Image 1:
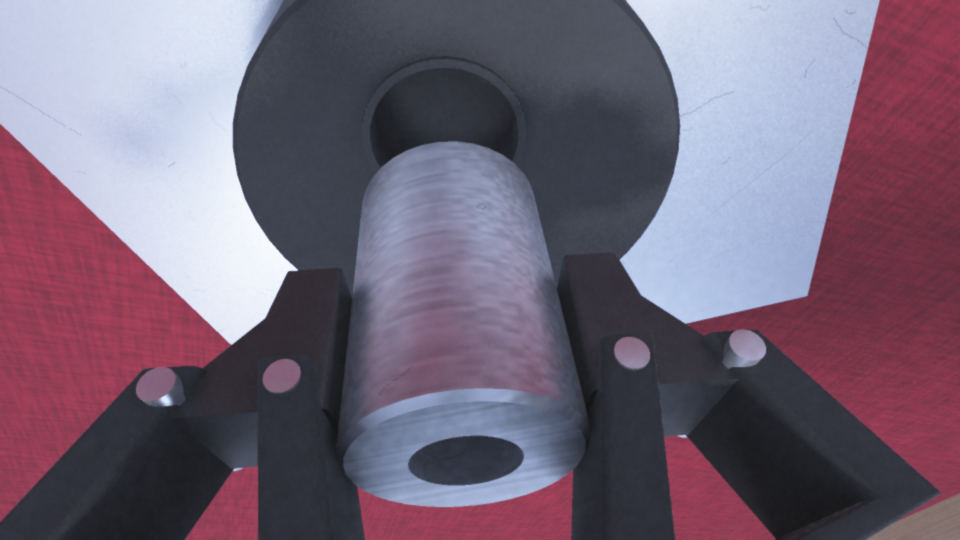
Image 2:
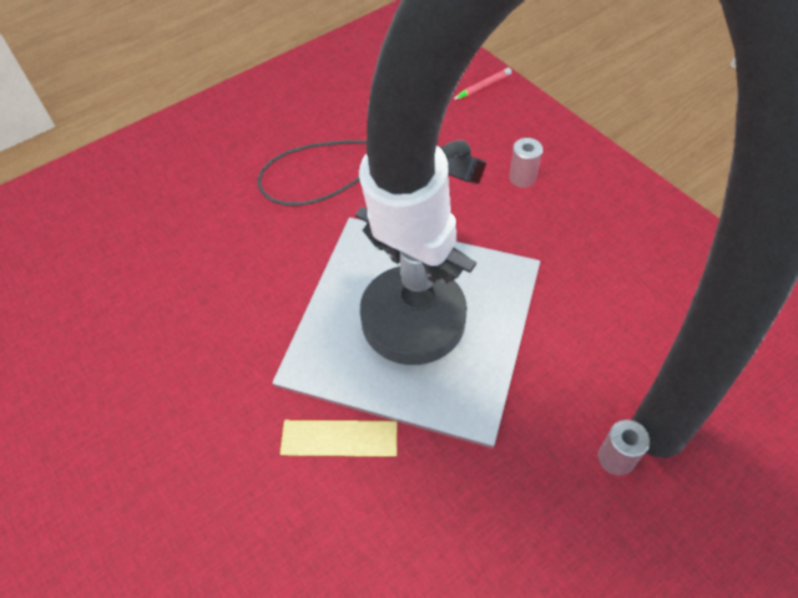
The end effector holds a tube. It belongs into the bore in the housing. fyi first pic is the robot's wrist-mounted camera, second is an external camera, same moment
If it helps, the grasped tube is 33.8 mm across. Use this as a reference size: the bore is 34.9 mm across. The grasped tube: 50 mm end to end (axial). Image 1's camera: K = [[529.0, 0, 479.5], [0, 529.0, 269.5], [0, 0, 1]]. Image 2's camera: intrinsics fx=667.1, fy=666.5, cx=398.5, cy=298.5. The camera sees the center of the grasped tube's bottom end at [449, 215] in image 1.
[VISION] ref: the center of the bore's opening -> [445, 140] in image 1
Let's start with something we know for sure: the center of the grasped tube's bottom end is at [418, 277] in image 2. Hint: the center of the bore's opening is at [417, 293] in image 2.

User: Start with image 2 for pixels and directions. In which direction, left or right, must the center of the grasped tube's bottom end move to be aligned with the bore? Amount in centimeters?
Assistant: Left, 0.03 cm

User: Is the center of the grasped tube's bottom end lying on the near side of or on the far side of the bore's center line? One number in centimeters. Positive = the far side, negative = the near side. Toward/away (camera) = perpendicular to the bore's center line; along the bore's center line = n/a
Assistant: 0.02

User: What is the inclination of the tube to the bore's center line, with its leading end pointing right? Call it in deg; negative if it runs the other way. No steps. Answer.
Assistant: 1

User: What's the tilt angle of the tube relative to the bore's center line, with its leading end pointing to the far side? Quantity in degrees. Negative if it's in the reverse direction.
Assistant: 2

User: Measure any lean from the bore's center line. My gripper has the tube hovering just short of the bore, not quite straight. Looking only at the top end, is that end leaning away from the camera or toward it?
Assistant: Toward the camera.

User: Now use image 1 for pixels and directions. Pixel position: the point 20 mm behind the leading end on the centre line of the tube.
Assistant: [454, 292]

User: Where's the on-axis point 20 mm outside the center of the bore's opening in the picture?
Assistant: [447, 190]

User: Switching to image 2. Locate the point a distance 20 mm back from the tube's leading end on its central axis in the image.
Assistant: [417, 266]

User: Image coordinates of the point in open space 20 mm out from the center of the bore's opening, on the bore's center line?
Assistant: [417, 282]

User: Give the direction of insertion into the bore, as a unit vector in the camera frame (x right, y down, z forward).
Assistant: [0.03, 0.56, 0.83]

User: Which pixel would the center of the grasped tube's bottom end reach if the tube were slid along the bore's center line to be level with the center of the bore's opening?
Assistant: [418, 293]

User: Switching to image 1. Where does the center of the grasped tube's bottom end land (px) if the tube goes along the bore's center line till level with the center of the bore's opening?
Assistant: [445, 138]

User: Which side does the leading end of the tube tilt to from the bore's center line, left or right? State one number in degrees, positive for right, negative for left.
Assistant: -1
